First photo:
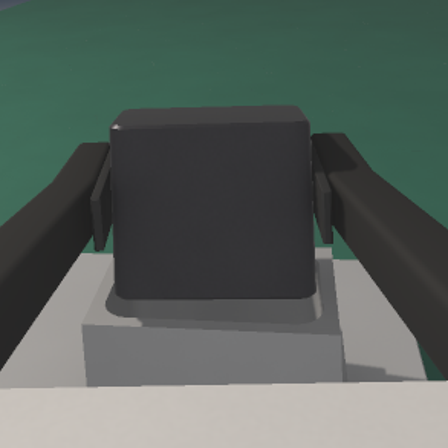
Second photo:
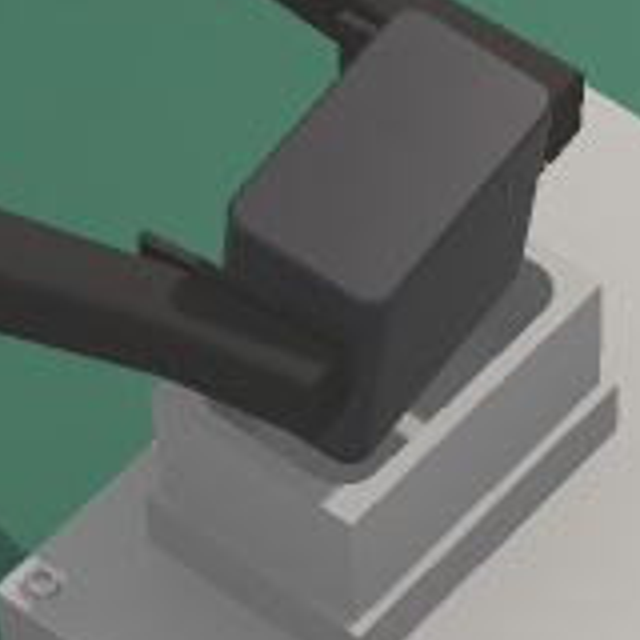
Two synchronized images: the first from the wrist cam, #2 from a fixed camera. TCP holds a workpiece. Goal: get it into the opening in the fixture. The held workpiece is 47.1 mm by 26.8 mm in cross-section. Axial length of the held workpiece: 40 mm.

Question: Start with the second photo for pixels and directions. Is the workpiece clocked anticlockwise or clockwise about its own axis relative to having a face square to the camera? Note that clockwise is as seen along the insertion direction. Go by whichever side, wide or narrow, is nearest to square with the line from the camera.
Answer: clockwise
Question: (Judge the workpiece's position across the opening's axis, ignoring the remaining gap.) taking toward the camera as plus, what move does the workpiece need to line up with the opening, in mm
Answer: +1 mm
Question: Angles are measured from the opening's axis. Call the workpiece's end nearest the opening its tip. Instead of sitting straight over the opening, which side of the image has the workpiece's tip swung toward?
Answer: Left
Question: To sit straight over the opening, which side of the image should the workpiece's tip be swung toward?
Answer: Right
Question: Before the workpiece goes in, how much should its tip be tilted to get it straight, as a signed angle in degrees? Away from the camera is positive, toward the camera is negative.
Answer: -6.0°
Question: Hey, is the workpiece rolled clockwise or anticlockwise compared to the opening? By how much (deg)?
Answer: anticlockwise, 6.1°
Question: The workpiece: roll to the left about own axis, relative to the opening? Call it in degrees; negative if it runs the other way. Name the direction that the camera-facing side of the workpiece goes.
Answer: -6.1
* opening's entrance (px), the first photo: (215, 283)
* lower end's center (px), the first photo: (214, 277)
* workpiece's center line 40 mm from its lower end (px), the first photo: (209, 114)
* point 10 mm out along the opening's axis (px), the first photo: (213, 245)
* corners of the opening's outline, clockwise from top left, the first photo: (128, 249), (319, 253), (324, 325), (98, 316)
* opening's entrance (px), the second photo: (379, 337)
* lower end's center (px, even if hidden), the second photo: (368, 321)
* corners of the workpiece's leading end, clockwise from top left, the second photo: (382, 176), (524, 264), (353, 470), (208, 379)
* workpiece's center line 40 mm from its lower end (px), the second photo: (392, 153)
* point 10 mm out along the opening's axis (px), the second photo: (376, 292)
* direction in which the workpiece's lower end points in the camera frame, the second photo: [-0.16, 0.40, 0.90]
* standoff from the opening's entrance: 2 mm
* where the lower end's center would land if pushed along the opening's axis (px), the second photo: (369, 332)
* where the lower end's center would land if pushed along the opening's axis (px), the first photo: (215, 287)
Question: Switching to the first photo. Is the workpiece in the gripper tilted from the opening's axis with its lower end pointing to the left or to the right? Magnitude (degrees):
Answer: left, 1.3°
